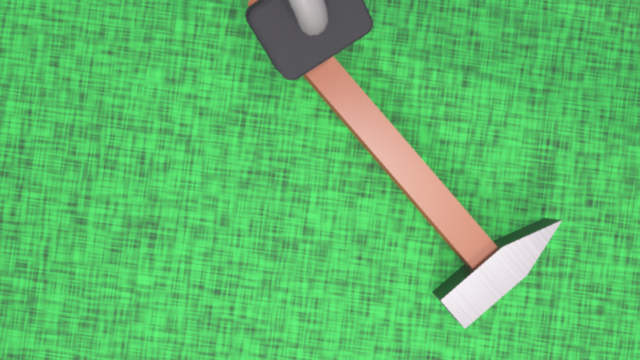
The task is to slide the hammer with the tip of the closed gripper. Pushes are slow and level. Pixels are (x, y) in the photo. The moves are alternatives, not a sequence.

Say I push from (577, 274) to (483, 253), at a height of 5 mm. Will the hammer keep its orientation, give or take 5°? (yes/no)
yes

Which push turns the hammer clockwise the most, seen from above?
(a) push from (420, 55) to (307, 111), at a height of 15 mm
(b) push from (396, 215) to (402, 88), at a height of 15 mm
(b)
